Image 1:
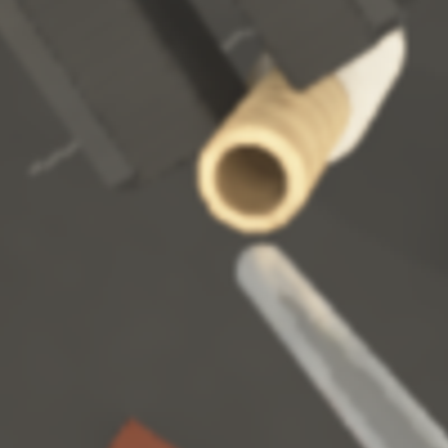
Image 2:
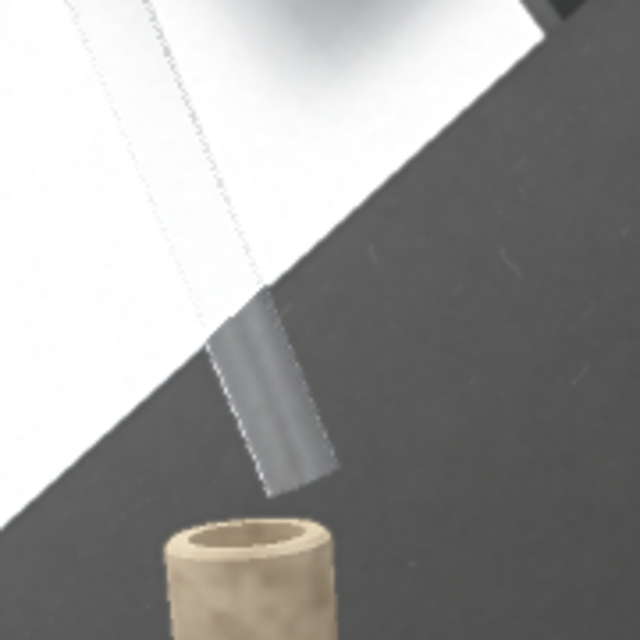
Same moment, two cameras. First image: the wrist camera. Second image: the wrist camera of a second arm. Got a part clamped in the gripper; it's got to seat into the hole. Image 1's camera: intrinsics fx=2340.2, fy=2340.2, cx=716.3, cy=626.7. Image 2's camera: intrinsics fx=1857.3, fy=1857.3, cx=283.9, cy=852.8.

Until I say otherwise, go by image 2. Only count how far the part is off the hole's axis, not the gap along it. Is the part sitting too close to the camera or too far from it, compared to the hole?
Too far

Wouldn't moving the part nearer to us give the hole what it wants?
Yes

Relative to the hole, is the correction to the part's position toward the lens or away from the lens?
Toward the lens

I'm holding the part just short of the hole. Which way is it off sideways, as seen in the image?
Right.

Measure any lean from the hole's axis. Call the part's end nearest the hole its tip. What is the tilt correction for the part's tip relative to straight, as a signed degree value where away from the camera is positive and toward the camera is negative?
+6.4°

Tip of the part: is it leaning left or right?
Right.

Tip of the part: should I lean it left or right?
Left.
